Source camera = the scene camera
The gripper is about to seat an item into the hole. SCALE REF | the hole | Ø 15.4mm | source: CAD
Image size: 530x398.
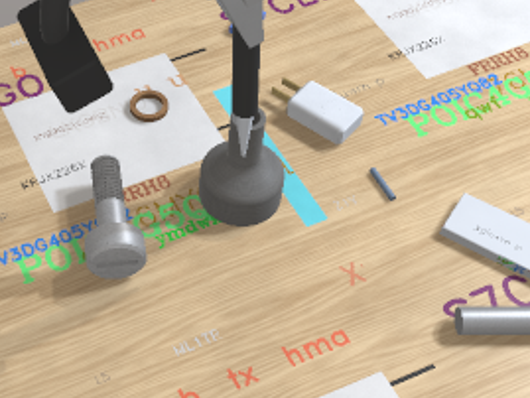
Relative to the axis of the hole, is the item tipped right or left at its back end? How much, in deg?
left, 3 deg
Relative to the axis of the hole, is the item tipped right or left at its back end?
left
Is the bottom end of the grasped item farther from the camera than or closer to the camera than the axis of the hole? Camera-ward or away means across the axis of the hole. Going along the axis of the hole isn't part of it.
closer
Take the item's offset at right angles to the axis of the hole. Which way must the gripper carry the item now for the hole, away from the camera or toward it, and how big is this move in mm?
Away from the camera, 33.8 mm.
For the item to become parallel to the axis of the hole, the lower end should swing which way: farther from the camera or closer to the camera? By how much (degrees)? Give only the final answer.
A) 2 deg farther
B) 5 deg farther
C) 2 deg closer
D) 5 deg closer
B
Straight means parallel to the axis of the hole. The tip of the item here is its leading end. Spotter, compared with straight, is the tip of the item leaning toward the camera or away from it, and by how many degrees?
Toward the camera, 5°
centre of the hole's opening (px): [248, 116]
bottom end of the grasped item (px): [243, 155]
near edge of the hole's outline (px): [247, 126]
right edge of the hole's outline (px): [260, 118]
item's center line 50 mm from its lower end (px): [245, 91]
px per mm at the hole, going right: 1.6
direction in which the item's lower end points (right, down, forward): [0.09, 0.71, 0.69]
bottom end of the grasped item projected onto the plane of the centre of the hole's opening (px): [243, 158]
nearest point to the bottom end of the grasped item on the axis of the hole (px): [248, 113]
